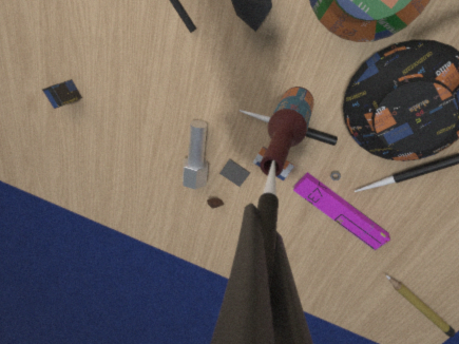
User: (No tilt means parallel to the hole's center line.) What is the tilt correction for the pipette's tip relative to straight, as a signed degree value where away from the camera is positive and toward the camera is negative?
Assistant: -5°
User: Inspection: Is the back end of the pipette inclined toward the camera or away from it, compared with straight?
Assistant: The back end is inclined 5° toward the camera.
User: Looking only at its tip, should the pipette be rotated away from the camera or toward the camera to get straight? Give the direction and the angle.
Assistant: Toward the camera, 5°
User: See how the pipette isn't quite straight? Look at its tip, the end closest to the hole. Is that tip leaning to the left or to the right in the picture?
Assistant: Left
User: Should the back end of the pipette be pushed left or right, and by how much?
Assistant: Left, 7°
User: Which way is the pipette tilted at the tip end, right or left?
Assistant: Left
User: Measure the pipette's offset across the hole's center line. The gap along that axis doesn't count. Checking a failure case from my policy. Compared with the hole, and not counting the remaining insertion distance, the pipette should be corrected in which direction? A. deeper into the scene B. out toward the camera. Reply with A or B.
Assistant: A
